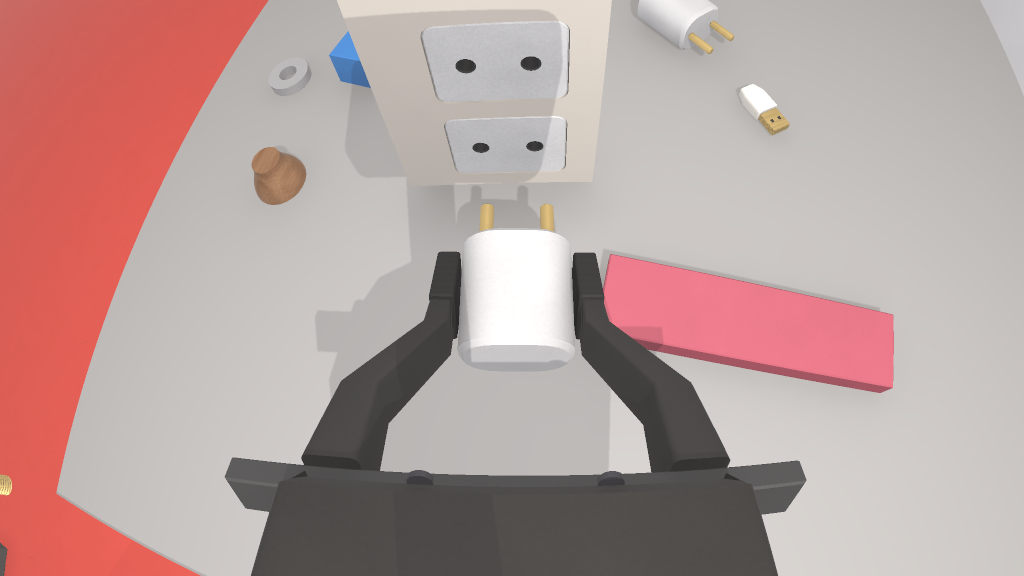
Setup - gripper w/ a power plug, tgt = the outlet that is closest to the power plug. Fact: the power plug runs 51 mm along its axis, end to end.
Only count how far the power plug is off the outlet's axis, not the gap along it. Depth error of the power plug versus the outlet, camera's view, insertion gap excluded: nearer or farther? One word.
nearer
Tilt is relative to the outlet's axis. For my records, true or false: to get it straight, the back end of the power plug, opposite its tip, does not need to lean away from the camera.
False
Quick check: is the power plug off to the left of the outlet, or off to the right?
It's off to the right.
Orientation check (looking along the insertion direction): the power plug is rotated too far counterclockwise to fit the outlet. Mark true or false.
False
